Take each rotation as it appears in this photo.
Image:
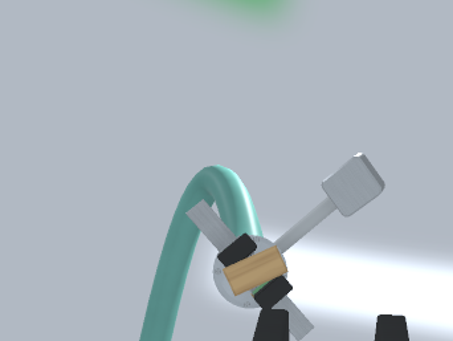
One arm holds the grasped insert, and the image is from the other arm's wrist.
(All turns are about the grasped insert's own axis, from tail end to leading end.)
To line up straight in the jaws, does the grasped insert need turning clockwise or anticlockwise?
Anticlockwise
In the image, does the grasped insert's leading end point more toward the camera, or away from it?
Toward
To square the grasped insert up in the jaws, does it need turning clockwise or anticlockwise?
Anticlockwise
